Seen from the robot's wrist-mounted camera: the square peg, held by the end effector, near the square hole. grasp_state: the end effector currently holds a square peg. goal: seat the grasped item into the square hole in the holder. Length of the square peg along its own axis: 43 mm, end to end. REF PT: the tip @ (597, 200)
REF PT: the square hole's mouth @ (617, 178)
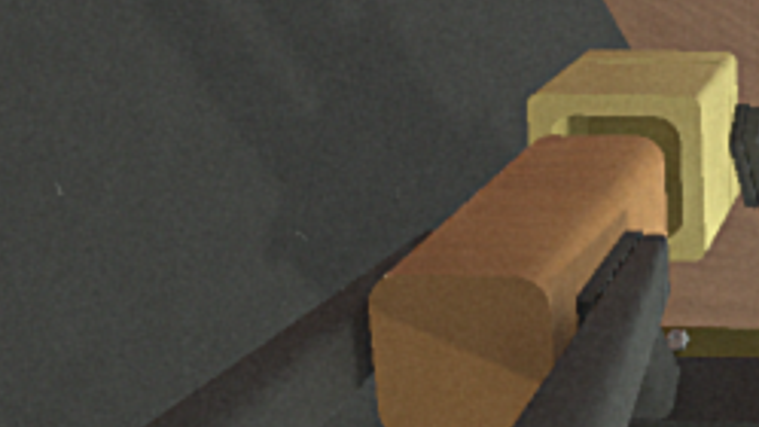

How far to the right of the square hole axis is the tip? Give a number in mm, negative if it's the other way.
+0.6

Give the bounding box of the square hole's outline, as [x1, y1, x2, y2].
[549, 114, 684, 240]

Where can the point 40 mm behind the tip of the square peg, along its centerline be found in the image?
(475, 345)

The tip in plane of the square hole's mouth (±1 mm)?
No

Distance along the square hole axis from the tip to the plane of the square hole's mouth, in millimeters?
10.8 mm

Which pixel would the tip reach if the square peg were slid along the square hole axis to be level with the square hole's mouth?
(621, 172)

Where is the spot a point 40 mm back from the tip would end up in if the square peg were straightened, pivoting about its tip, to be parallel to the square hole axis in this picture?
(475, 345)

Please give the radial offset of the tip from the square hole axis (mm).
1.0 mm
